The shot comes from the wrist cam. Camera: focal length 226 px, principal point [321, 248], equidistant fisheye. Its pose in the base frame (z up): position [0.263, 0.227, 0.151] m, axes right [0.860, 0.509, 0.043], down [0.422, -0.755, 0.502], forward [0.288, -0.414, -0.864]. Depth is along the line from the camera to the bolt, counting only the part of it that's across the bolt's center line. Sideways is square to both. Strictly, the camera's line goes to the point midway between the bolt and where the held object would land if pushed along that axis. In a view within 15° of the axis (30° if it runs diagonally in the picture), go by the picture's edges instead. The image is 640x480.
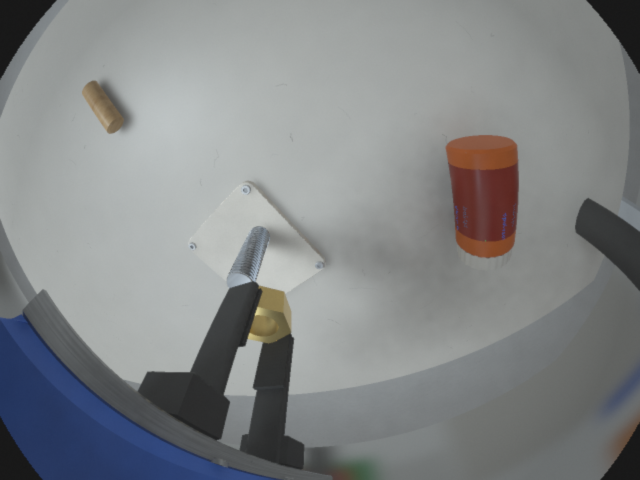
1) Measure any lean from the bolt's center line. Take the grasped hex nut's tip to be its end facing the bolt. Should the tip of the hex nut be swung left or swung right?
It should be swung right.
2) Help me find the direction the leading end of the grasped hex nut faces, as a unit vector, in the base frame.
[-0.07, 0.01, -1.00]
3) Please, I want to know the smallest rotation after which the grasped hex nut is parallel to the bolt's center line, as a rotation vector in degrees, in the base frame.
[-1, -4, 0]
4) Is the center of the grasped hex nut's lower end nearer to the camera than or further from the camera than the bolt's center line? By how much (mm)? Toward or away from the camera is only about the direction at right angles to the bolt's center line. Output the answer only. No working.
further, 0.4 mm
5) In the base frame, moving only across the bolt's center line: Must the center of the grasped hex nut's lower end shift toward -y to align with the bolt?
yes
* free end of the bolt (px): [239, 284]
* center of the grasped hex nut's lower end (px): [263, 305]
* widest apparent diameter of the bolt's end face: 27 px
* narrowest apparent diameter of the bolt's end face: 20 px
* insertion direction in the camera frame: [-0.04, -0.50, 0.86]
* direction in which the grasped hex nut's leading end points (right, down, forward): [-0.10, -0.54, 0.84]
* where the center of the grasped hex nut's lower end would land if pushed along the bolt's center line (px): [265, 293]
